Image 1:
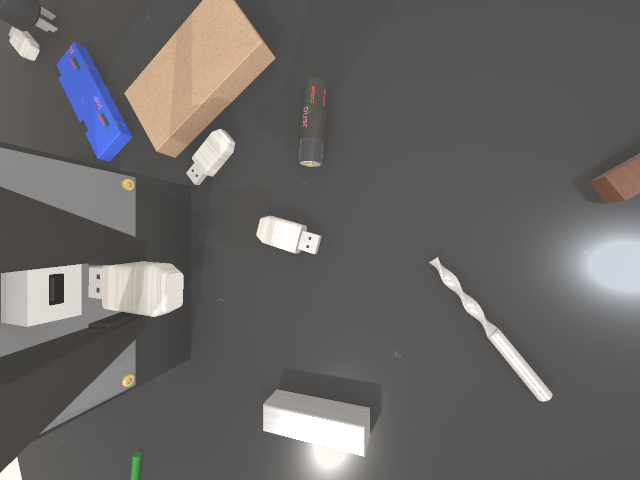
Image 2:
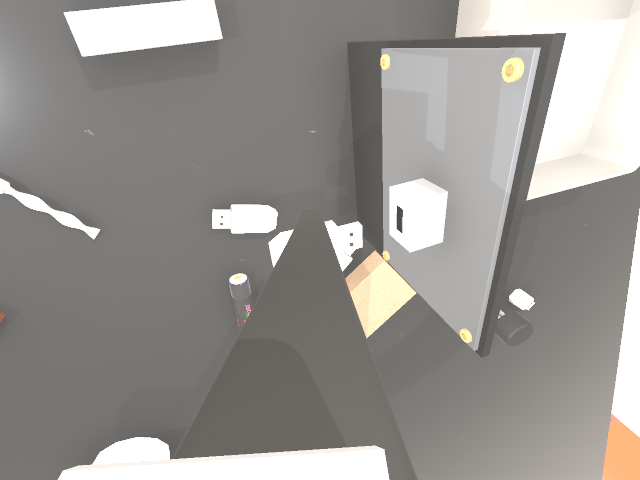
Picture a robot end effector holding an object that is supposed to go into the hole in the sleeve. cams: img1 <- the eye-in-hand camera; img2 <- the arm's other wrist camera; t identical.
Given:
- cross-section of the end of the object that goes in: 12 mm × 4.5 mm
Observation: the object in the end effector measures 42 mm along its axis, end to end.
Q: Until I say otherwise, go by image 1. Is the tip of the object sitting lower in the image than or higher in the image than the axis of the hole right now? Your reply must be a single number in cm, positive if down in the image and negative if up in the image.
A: -0.43

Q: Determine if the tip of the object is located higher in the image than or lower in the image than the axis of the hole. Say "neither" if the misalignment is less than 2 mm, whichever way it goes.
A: higher

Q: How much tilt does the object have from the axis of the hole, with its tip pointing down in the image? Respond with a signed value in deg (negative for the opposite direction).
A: -1.7

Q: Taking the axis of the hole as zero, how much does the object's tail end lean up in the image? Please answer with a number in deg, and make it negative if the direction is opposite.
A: -1.7

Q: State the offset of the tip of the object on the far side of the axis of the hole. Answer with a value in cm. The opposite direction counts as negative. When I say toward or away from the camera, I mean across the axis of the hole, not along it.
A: 0.18
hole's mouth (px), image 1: (56, 289)
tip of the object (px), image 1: (94, 281)
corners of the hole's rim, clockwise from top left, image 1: (48, 274), (64, 273), (64, 303), (48, 305)
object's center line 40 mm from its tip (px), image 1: (170, 290)
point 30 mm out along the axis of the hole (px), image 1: (106, 293)
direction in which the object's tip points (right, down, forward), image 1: [-0.94, -0.03, 0.33]
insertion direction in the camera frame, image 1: [-0.94, 0.00, 0.33]
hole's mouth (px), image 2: (399, 219)
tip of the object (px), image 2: (360, 234)
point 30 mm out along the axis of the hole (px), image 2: (340, 236)
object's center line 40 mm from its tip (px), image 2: (277, 256)
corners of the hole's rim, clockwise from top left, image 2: (396, 204), (403, 209), (402, 233), (396, 228)
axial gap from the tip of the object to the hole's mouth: 1.90 cm
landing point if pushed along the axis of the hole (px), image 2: (396, 223)
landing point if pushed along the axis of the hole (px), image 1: (64, 279)
